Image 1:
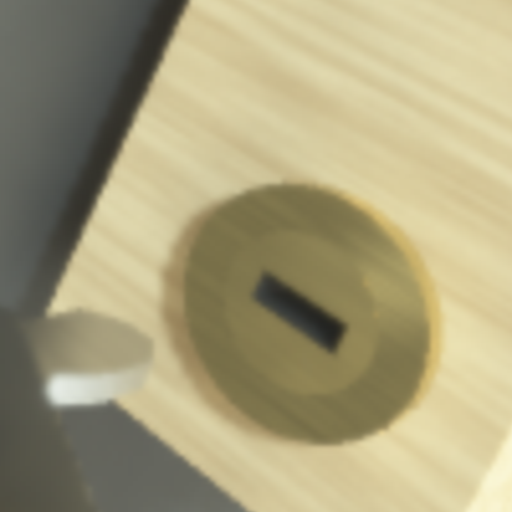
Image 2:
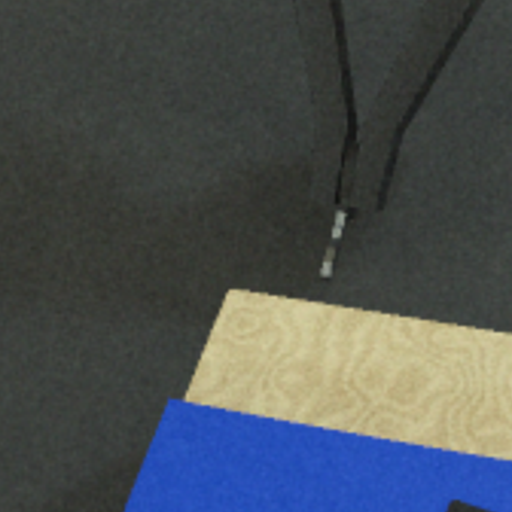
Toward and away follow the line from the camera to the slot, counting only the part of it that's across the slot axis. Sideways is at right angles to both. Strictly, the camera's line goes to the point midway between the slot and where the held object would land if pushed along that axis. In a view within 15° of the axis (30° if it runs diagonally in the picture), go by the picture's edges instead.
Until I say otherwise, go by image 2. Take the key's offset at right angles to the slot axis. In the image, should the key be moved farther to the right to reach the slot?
Yes

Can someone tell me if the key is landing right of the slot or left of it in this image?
It's landing left of it.

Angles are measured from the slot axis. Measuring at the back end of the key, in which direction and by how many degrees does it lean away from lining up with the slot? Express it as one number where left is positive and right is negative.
+2°

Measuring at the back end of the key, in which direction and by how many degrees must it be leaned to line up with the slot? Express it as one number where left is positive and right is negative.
-2°

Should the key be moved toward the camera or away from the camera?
toward the camera

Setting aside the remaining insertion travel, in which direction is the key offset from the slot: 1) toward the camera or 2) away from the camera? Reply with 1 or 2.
2
